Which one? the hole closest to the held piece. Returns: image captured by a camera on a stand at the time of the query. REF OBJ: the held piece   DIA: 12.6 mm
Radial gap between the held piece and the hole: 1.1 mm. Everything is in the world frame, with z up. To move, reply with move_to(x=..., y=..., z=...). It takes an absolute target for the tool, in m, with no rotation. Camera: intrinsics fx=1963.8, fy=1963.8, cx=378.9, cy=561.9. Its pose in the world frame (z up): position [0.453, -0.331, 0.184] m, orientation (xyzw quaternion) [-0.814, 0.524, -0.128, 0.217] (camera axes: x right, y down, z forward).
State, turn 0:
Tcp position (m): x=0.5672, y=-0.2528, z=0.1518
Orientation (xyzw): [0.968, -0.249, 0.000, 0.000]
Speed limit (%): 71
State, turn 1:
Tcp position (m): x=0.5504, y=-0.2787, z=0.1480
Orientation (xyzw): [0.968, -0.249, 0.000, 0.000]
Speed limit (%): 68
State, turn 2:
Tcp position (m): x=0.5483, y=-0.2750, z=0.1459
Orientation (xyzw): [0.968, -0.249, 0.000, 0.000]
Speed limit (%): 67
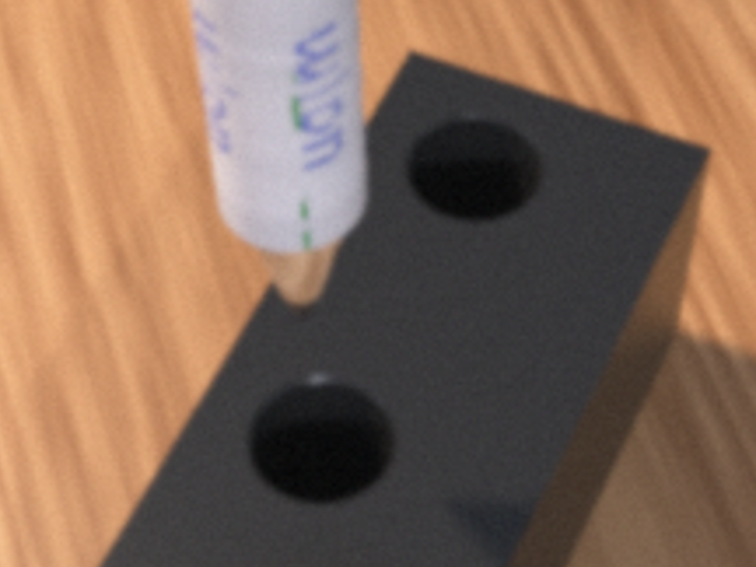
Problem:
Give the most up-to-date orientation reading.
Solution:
[0.968, -0.249, 0.000, 0.000]
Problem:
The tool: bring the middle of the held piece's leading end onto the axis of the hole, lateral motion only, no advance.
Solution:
move_to(x=0.5492, y=-0.2754, z=0.1459)
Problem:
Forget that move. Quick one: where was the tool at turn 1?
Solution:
x=0.5504, y=-0.2787, z=0.1480
